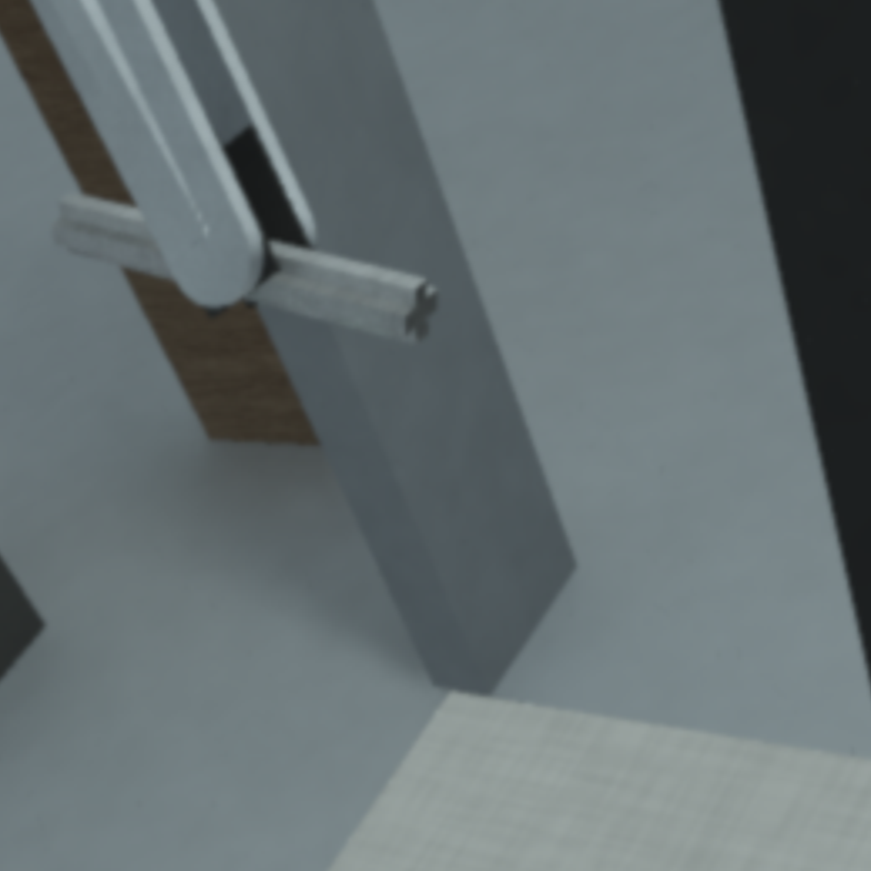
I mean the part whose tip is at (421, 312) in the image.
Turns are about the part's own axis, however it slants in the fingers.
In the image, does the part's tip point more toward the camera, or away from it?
Toward
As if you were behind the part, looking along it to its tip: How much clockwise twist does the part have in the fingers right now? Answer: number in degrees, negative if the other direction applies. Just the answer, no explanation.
17
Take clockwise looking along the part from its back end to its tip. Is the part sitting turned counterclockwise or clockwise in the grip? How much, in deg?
17 degrees clockwise
